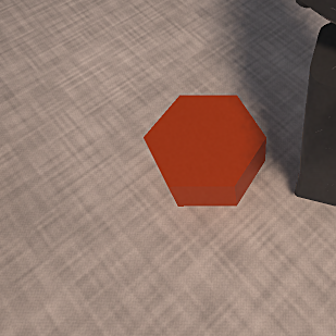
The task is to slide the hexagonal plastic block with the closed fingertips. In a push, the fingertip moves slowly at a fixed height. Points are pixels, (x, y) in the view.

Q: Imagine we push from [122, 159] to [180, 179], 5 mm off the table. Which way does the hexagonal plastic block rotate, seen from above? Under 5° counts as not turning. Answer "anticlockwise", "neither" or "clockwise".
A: anticlockwise

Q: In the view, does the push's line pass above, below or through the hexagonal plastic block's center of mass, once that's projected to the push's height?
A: Below it

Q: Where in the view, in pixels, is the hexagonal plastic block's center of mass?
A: [208, 149]

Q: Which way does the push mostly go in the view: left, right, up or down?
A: right
